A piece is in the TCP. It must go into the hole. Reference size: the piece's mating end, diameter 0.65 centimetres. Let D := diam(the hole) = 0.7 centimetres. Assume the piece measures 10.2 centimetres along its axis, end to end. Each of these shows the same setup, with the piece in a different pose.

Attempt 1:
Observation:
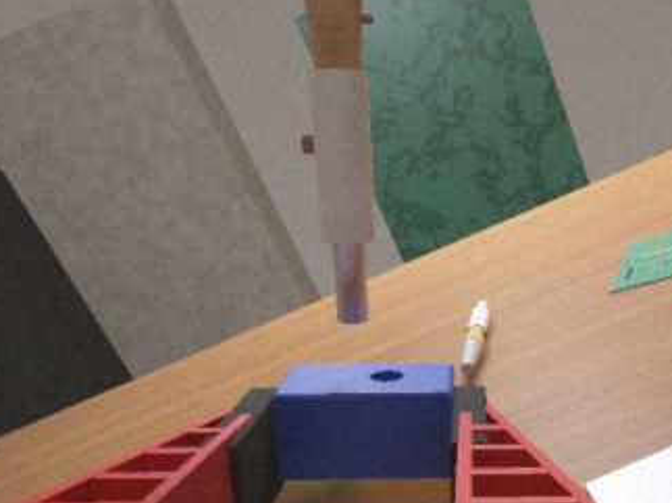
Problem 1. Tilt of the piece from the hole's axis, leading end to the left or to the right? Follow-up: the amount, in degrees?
0°
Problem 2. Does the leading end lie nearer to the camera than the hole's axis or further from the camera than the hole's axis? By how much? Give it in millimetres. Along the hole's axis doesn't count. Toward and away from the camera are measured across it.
Further, 5.0 mm
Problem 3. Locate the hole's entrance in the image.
(386, 376)

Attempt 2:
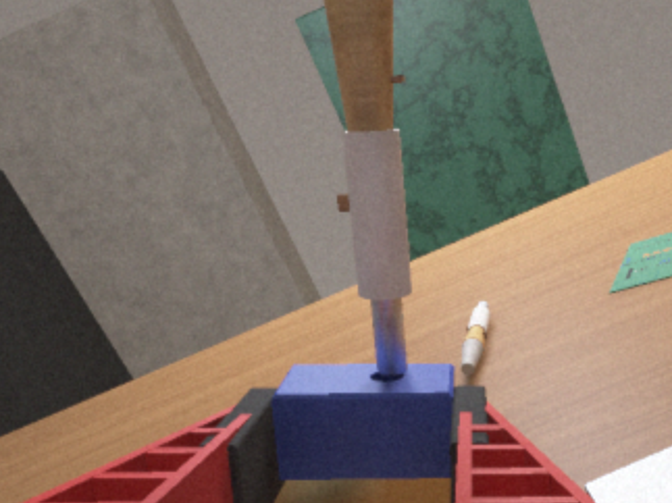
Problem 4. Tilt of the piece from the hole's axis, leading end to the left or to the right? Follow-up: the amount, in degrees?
Right, 2°
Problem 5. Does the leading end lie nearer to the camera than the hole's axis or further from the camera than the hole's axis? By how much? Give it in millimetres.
Further, 2.4 mm
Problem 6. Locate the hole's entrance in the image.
(386, 376)

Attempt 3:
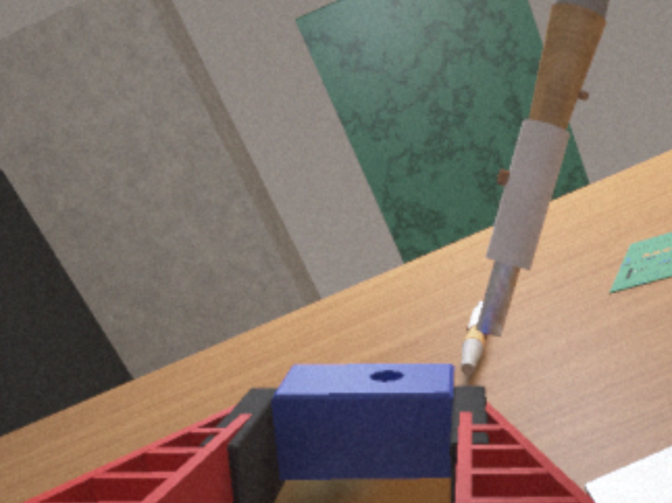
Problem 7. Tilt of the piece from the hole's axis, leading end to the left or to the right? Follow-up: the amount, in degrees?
Left, 17°
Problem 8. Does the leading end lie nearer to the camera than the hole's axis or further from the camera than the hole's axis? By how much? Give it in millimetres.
Further, 22.7 mm
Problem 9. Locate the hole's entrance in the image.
(386, 376)

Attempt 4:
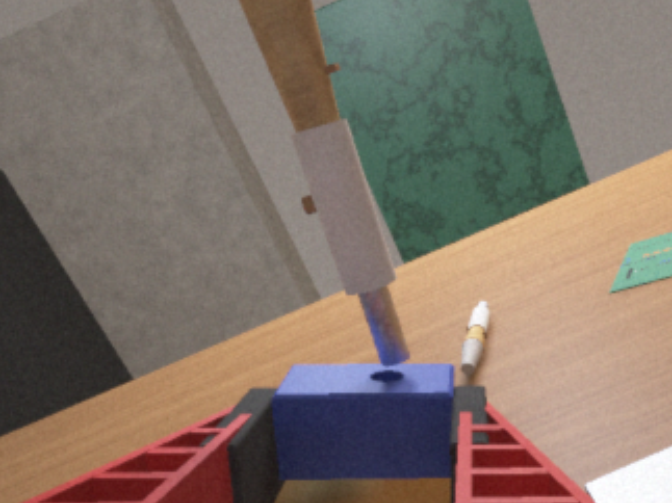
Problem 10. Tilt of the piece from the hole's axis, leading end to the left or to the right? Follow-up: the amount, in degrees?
Right, 15°
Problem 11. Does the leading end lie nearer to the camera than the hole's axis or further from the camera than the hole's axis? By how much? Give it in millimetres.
Further, 1.9 mm
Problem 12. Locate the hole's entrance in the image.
(386, 376)

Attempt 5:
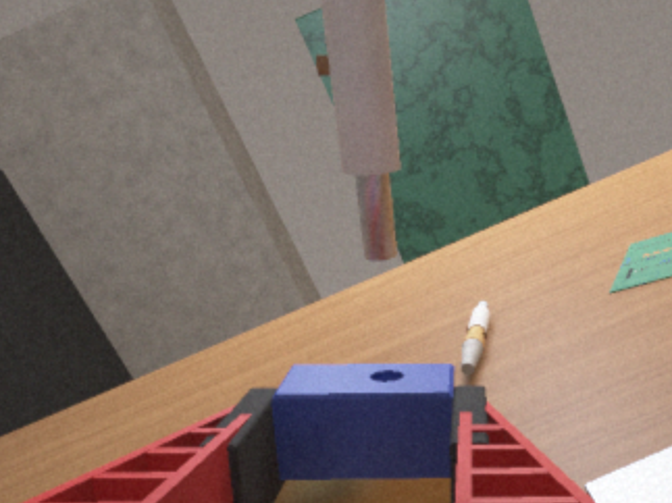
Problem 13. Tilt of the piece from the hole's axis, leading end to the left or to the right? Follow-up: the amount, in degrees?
Right, 3°
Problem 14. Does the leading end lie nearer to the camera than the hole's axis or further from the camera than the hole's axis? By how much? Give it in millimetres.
Nearer, 0.2 mm
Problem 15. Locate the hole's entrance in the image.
(386, 376)

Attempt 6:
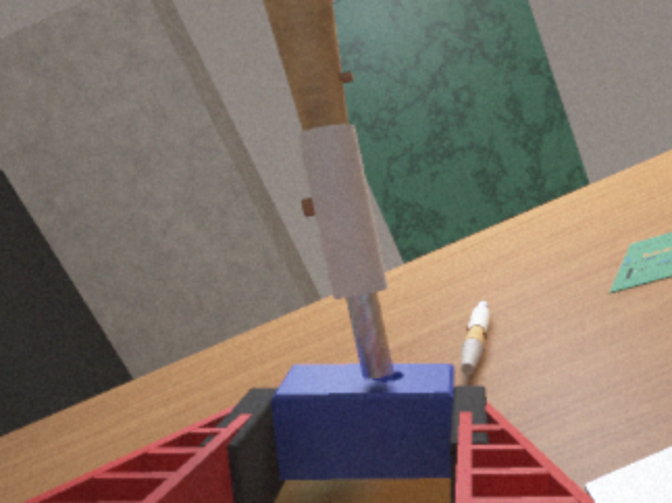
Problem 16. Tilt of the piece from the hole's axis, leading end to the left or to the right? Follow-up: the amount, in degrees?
Right, 9°
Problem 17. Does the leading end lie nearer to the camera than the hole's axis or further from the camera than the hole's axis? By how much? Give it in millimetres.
Nearer, 4.9 mm
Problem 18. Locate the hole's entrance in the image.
(386, 376)

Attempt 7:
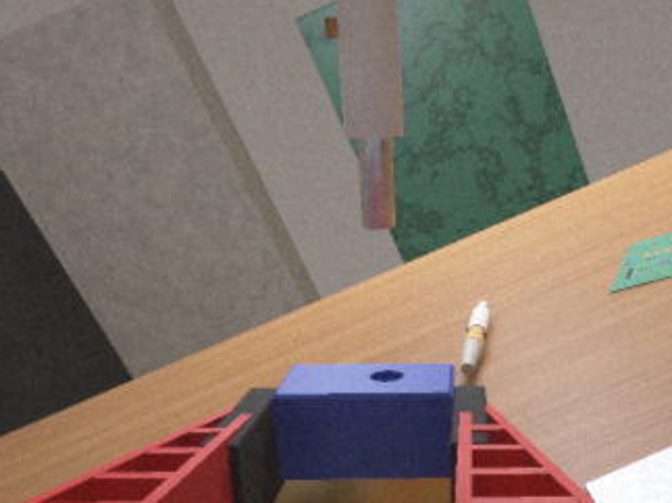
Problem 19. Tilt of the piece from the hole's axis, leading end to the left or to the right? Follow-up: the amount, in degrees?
0°
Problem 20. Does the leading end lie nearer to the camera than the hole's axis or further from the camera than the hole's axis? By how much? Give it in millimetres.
0.0 mm
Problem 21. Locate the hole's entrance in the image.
(386, 376)

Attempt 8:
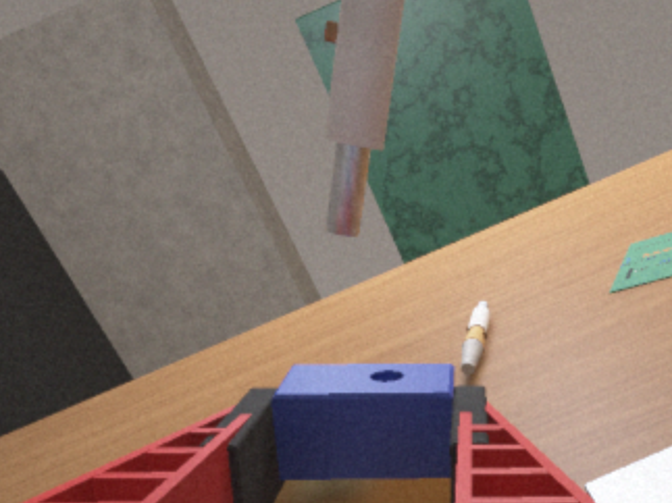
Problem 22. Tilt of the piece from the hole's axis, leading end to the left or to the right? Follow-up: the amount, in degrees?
Left, 11°
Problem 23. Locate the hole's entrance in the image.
(386, 376)
